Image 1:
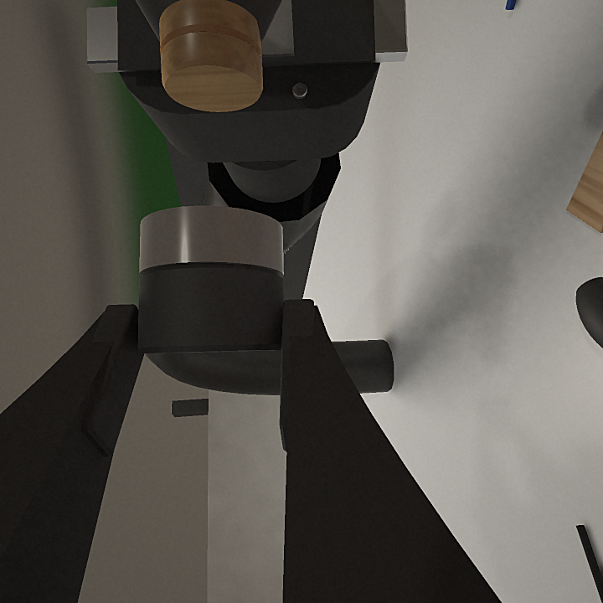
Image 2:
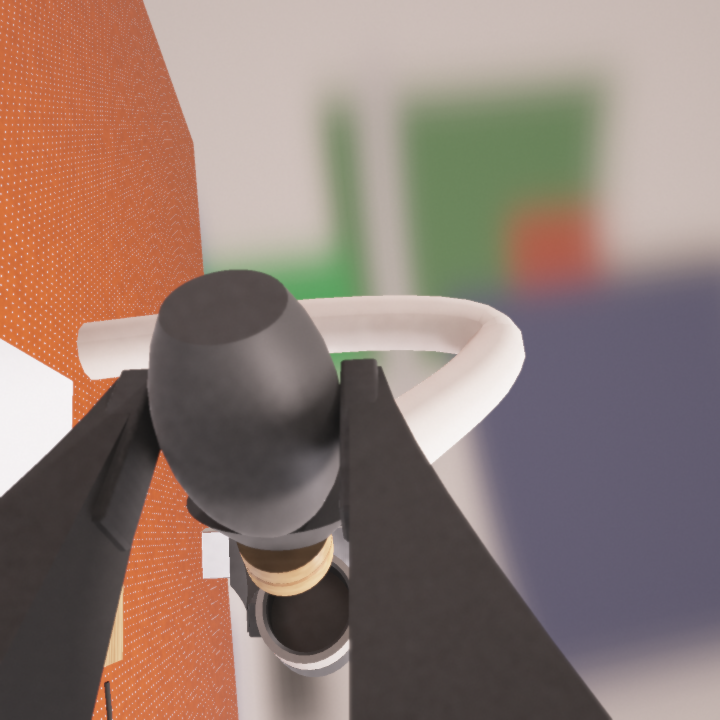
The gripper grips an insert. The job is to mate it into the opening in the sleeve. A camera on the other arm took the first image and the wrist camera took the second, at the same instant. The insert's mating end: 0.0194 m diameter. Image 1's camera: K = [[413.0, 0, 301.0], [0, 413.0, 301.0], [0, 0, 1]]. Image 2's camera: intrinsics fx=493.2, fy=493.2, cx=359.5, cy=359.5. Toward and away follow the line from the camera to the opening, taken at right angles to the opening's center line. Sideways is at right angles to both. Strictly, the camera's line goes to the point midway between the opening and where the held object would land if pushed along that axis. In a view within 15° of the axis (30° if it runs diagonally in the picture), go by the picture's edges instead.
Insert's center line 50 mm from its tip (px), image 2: x=249, y=399
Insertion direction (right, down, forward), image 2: [0.04, 0.64, 0.77]
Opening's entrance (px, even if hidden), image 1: x=214, y=229
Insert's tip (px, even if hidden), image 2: x=290, y=552
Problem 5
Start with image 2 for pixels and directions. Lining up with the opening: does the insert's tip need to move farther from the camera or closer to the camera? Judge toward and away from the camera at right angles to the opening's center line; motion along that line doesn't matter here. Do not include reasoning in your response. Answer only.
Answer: Closer
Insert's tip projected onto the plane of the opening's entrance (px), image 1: x=214, y=223
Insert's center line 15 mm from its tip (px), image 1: x=210, y=14
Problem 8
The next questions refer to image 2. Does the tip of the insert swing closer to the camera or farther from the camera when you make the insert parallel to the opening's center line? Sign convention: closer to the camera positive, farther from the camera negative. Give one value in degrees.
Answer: -7
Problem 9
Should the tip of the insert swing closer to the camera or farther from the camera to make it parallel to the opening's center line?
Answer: Farther
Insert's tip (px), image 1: x=214, y=91
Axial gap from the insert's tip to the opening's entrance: 27 mm
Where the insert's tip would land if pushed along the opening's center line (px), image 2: x=305, y=586
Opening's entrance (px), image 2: x=308, y=602
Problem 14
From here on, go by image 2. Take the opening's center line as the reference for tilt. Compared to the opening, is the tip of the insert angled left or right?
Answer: Left.
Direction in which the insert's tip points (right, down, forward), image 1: [0.04, 1.00, 0.02]
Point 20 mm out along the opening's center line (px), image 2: x=297, y=580
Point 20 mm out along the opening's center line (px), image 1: x=213, y=134
